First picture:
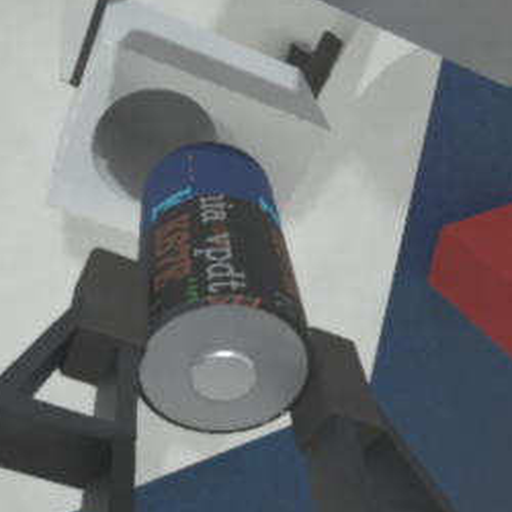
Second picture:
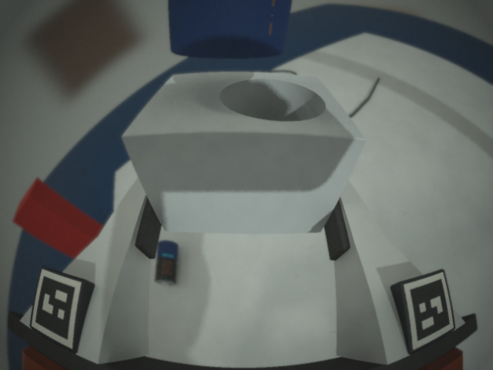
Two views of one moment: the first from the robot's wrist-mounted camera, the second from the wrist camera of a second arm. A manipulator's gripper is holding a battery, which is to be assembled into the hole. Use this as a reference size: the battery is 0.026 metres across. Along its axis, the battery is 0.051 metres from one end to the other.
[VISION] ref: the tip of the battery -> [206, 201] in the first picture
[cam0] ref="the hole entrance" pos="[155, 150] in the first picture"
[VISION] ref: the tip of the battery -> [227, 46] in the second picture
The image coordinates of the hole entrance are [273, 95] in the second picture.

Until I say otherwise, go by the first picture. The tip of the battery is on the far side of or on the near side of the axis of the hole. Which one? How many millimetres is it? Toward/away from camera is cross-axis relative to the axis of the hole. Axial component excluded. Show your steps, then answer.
The first picture: tip at [206, 201], hole at [155, 150]
The second picture: tip at [227, 46], hole at [273, 95]
Let g be the gap along the axis, d the offset away from the first picture's camera, and s the offset to the right in the first picture
s ≈ 9.4 mm
In the first picture it looks 10.3 mm out along the axis: 0.44 g + 0.9 d - 0.07 s = 10.3
In the second picture it looks 11.0 mm out along the axis: 0.93 g + 0.31 d - 0.22 s = 11.0
Solving: g = 11.9 mm, d = 6.3 mm
So: far side, 6.3 mm
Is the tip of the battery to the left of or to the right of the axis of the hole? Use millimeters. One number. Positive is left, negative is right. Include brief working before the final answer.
Tip at [206, 201], hole at [155, 150]
Gap along the axis ≈ 12.1 mm
Pushed straight in, it lands at [202, 173]
Its miss has a component of 44.5 px right
Scale that way ≈ 4.74 px/mm
Offset = 44.5 / 4.74 = 9.4 mm
So: -9.4
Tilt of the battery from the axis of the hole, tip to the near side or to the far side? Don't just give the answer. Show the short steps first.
If it were straight, the battery would be seen about 31° from end-on
It's seen about 28° from end-on
Its back end leans 31 - 28 = 3° to the near side, so its tip points to the far side
So: far side
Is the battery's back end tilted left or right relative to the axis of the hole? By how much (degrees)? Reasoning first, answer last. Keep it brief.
Tip at [206, 201]
50 mm back along its center line: [223, 372]
If it were straight, that would be at [232, 380]
The difference has a component of 8.9 px left
At about 7.14 px/mm, that's 8.9 / 7.14 = 1.2 mm
Its back end leans asin(1.2 / 50) = 1° that way, so its tip points right
So: left, 1°
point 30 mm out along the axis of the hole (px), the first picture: [157, 227]
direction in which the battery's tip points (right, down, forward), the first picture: [0.00, -0.58, 0.82]
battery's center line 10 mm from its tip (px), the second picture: [229, 5]
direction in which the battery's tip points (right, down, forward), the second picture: [-0.07, 0.65, 0.75]
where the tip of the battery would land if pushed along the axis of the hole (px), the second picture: [228, 92]
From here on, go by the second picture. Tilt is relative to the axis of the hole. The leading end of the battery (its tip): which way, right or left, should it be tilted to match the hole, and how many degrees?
Right, 2°
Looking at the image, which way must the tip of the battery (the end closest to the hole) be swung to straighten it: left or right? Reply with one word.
right
